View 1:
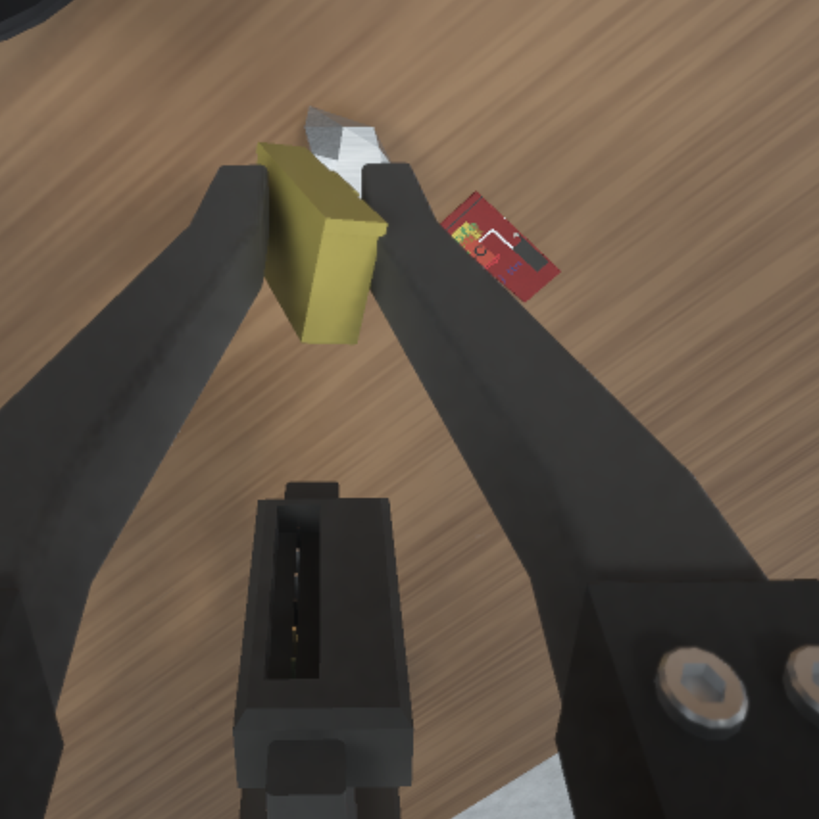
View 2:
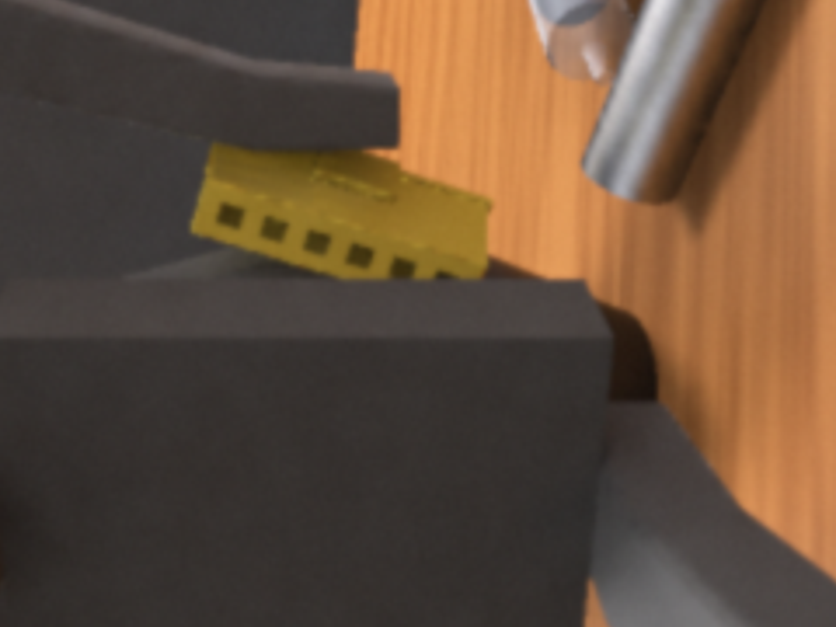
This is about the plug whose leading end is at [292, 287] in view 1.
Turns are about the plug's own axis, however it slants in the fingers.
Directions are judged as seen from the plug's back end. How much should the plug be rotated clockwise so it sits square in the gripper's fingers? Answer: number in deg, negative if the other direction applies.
+18
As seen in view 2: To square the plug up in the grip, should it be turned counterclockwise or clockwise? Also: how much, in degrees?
Counterclockwise, 18°
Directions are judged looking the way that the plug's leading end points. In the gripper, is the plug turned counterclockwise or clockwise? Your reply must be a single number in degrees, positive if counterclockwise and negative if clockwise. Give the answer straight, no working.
+18
